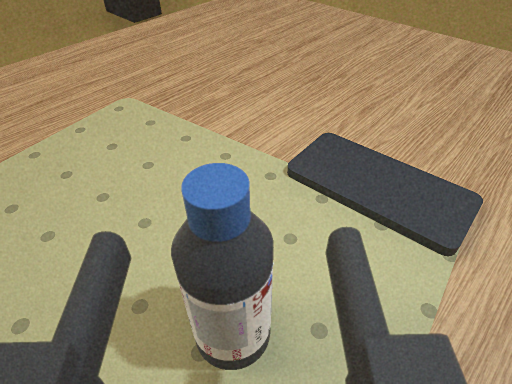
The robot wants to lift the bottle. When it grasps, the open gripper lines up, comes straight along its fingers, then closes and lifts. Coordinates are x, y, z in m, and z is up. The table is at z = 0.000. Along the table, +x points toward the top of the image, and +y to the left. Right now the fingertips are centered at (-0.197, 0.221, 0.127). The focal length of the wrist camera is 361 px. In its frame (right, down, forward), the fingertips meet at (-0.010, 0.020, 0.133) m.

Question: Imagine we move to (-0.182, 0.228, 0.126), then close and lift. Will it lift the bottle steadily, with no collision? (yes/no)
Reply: no

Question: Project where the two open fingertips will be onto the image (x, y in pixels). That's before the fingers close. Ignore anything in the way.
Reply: (122, 217) and (304, 214)

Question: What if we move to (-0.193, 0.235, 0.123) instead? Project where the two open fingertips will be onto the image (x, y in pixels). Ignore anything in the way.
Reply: (97, 243) and (287, 240)

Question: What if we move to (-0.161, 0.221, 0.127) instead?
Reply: (149, 180) and (314, 177)

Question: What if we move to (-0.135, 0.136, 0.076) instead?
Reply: (322, 214) and (446, 212)

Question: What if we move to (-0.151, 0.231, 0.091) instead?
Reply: (150, 219) and (288, 216)
